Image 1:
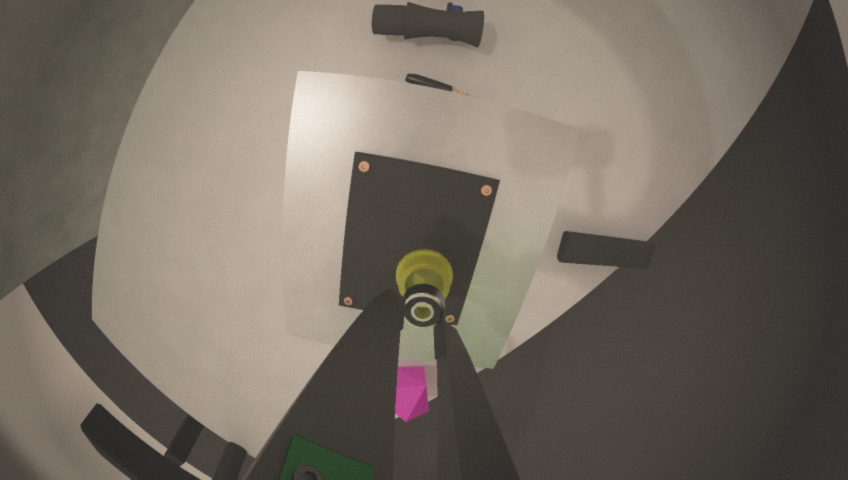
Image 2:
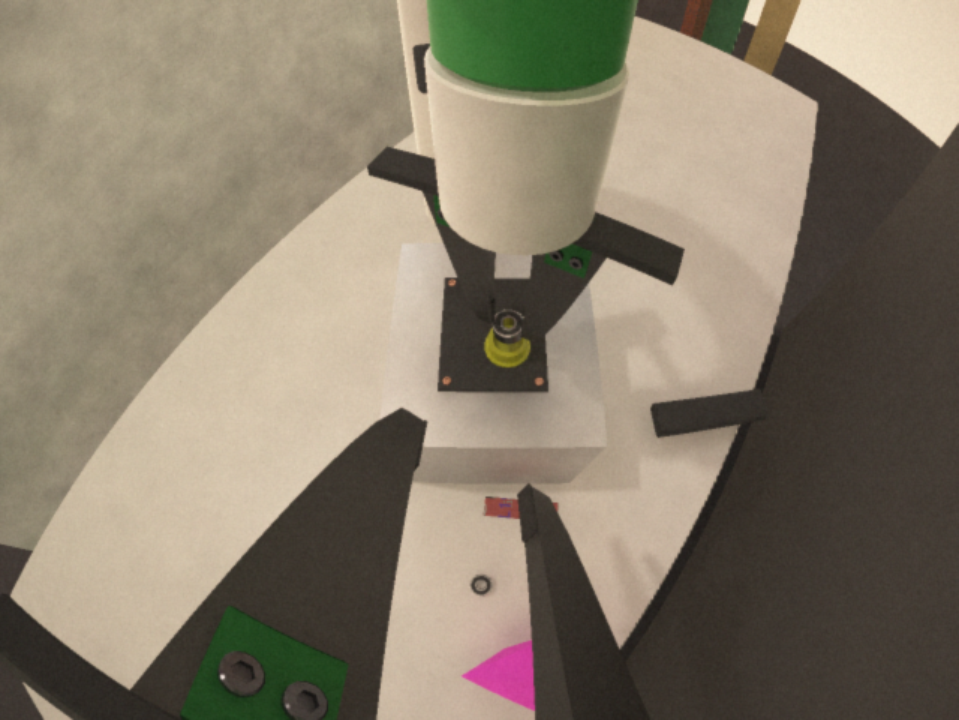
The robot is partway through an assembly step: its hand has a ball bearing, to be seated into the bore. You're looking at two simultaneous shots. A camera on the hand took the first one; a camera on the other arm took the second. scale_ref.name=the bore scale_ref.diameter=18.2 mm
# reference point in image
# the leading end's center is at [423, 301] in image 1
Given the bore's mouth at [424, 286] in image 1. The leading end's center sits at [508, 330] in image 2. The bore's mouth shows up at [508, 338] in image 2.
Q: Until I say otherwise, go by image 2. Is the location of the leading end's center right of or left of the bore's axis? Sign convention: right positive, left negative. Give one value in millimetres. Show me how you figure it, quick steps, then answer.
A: Leading end at [508, 330], bore at [508, 338]
Gap along the axis ≈ 11.4 mm
Pushed straight in, it lands at [507, 339]
Its miss has a component of 0.3 px left
Scale that way ≈ 1.7 px/mm
Offset = 0.3 / 1.7 = 0.2 mm
=> -0.2
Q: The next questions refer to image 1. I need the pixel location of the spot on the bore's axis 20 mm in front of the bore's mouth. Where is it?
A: [424, 312]
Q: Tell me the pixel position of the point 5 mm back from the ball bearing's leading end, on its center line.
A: [422, 308]
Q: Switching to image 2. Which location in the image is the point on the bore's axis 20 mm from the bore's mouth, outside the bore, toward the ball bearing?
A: [509, 321]
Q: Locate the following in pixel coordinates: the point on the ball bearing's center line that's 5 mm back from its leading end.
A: [508, 325]
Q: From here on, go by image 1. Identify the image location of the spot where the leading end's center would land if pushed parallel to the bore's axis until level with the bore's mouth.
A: [423, 287]
